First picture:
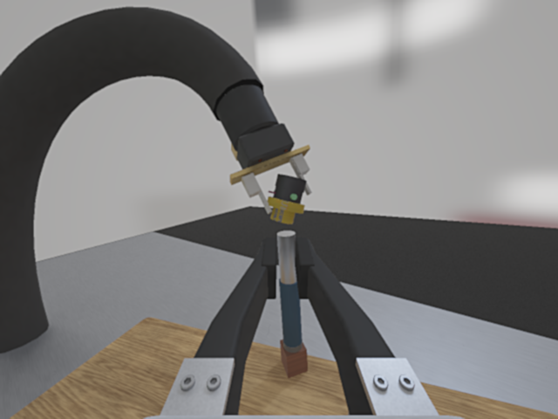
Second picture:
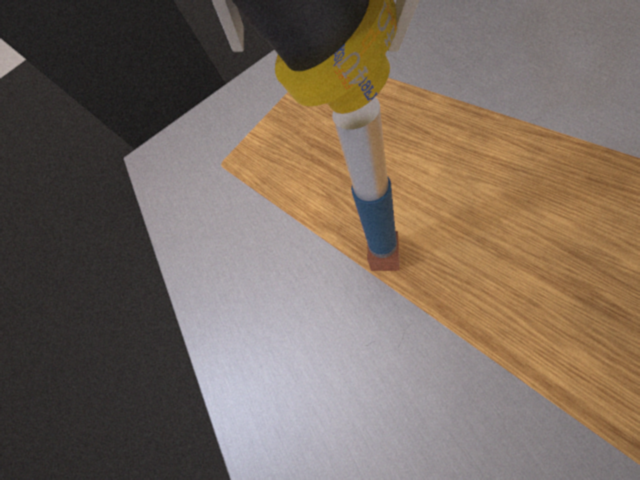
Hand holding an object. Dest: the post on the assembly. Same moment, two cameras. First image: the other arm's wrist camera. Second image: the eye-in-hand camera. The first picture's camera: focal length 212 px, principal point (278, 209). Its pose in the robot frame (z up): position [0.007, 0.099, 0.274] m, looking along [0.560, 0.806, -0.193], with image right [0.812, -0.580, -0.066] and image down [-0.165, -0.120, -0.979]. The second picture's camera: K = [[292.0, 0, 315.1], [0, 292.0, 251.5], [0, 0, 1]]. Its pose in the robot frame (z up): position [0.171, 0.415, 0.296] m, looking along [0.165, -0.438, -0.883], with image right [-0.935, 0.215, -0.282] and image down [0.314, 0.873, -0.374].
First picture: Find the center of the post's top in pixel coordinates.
(286, 233)
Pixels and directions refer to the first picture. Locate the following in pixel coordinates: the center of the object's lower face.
(281, 221)
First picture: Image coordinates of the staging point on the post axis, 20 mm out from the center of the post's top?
(285, 217)
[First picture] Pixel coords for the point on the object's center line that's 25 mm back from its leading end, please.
(286, 201)
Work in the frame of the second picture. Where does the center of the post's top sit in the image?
(355, 110)
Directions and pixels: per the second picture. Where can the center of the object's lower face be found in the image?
(357, 85)
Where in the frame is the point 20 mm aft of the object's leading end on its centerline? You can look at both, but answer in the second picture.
(332, 43)
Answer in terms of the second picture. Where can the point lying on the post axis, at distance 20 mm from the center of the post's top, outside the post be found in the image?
(347, 71)
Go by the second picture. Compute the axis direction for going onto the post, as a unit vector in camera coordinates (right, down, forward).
[0.28, 0.37, 0.88]
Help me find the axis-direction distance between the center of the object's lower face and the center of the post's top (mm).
15.7 mm
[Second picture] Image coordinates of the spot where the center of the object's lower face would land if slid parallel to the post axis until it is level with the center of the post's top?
(363, 114)
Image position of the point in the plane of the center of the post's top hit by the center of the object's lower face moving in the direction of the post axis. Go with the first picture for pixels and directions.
(282, 233)
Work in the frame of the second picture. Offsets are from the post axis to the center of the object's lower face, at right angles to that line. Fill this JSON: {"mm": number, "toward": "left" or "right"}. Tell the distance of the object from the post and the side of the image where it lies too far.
{"mm": 3.0, "toward": "right"}
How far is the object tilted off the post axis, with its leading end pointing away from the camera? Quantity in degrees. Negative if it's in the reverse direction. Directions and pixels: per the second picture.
-2
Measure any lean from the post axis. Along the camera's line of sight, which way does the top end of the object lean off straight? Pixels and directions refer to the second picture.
Away from the camera
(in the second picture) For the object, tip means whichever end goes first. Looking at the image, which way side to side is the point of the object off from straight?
Right
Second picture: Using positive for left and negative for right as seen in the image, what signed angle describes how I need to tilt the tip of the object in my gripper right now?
18°
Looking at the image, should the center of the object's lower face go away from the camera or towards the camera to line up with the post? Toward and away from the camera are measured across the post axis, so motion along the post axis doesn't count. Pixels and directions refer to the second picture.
away
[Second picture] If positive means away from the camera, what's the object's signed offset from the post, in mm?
-3.8 mm
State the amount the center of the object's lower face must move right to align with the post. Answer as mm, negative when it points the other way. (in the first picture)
4.4
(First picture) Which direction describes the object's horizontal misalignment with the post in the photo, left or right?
Left
